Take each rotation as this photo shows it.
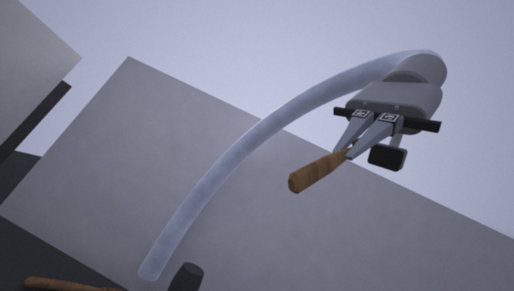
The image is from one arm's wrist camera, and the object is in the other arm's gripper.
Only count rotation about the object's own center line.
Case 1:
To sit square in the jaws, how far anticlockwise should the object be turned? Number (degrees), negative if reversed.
-13
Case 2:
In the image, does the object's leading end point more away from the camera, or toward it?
toward
